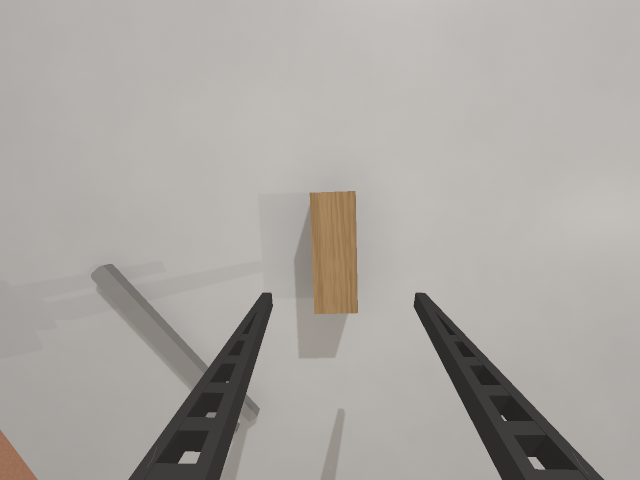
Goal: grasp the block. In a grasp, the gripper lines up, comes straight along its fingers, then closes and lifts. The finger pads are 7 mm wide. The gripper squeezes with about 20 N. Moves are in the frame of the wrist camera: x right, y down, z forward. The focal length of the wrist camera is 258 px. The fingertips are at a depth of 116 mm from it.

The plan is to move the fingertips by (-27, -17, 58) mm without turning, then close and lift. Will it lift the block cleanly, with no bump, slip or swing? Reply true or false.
false

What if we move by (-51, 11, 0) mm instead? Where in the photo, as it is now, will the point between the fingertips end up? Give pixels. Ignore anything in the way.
(229, 323)

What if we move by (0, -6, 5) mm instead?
(341, 284)

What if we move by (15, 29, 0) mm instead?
(376, 365)

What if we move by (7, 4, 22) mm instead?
(352, 297)

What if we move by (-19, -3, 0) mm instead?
(300, 292)

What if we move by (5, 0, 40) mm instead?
(344, 284)

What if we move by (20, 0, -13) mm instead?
(395, 307)

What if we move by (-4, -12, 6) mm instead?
(332, 272)
